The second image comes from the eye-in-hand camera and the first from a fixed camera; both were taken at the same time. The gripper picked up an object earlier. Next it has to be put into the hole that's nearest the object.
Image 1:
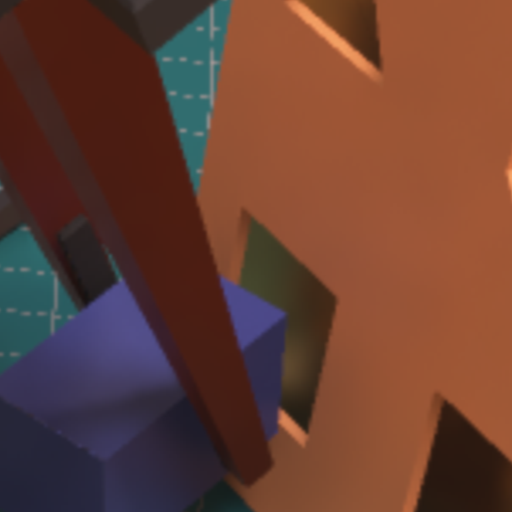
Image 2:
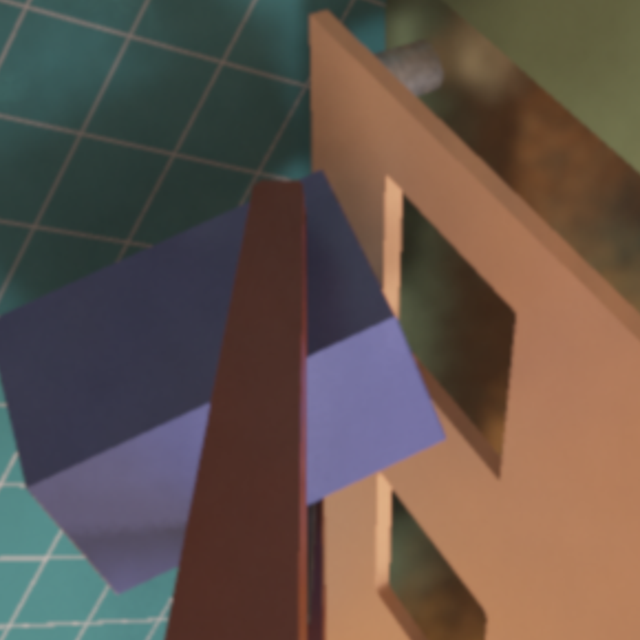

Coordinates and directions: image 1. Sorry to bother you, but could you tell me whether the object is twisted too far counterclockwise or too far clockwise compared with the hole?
Clockwise
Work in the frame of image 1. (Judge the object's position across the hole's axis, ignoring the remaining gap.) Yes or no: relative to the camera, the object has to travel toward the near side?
Yes
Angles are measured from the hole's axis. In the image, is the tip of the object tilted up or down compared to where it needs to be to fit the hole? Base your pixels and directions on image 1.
up
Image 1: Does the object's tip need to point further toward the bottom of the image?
Yes
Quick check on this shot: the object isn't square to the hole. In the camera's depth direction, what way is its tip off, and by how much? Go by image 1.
Away from the camera, 6.8°
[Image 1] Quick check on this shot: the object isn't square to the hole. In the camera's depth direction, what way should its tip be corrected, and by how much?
Toward the camera, 6.8°
